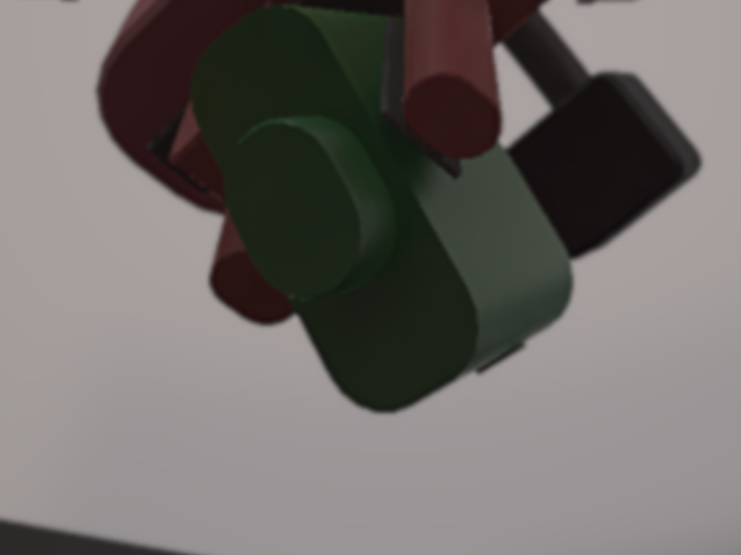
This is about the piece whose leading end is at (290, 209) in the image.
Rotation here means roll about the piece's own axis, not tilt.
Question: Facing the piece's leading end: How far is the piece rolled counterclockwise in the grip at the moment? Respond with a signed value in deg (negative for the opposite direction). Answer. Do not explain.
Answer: -6
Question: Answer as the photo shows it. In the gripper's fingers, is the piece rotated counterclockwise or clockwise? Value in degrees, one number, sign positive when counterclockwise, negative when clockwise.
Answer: -6
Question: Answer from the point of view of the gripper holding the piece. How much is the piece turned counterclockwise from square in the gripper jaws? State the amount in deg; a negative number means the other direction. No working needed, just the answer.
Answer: 6
